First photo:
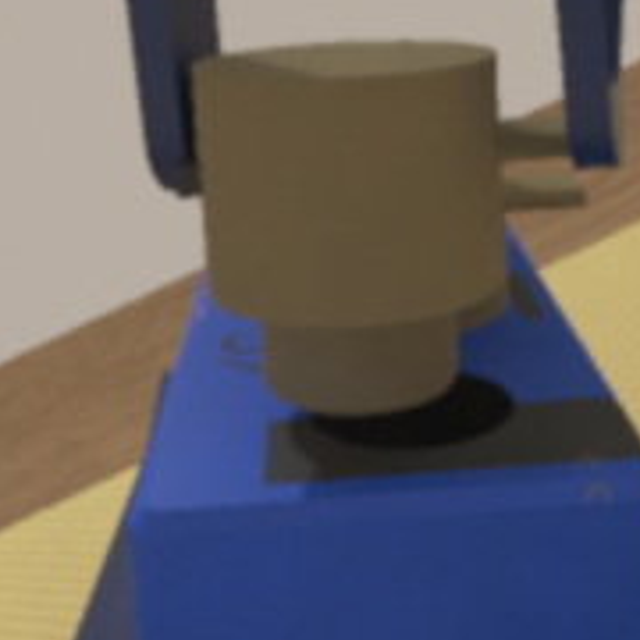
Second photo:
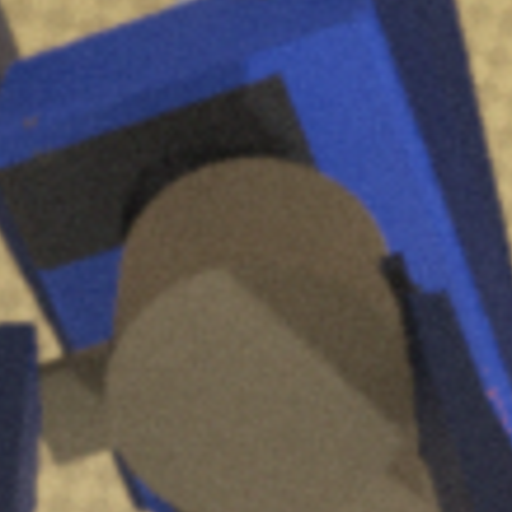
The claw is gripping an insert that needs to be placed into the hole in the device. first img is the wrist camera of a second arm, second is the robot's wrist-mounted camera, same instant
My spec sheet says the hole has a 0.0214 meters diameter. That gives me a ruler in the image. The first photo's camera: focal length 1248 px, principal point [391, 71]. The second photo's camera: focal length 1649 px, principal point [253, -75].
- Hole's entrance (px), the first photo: [411, 406]
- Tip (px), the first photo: [361, 376]
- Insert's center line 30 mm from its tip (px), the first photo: [347, 93]
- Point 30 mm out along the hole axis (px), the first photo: [397, 121]
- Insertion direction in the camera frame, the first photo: [0.05, 0.99, 0.13]
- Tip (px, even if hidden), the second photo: [254, 235]
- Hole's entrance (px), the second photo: [209, 225]
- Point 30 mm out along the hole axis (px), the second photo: [207, 363]
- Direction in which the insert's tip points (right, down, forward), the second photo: [-0.01, -0.31, 0.95]
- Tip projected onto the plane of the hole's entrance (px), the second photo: [254, 223]
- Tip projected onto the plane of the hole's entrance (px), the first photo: [362, 403]
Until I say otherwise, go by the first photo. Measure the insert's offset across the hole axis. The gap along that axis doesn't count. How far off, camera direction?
2 mm too far from the camera.
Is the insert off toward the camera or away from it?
away
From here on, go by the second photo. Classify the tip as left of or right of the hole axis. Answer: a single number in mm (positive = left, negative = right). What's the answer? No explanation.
-5
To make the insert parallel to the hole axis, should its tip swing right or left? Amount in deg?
0°
